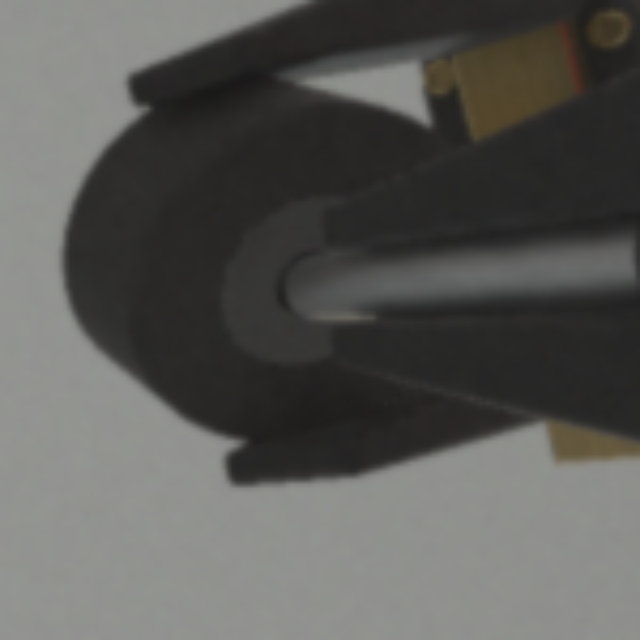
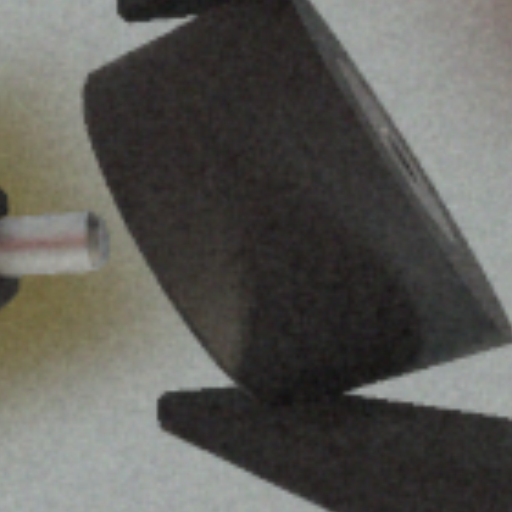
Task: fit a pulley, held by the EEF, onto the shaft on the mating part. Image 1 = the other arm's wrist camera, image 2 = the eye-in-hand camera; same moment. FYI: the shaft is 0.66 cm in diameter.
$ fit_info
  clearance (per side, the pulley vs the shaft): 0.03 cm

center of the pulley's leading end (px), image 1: (309, 283)
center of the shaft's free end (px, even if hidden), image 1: (315, 287)
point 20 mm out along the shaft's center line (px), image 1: (222, 295)
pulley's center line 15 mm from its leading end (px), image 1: (235, 244)
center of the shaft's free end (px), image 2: (103, 240)
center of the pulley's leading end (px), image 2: (180, 235)
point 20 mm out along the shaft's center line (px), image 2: (338, 222)
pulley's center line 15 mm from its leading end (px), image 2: (352, 166)
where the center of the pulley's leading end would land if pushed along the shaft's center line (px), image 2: (95, 241)
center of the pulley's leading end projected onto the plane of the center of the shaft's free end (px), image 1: (350, 279)
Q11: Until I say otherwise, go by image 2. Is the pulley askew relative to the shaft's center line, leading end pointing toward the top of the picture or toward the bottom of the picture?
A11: down
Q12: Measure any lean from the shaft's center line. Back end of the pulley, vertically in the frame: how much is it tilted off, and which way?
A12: 20°, up
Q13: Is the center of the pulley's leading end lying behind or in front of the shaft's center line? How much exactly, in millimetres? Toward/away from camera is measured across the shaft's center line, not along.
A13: in front, 3.5 mm
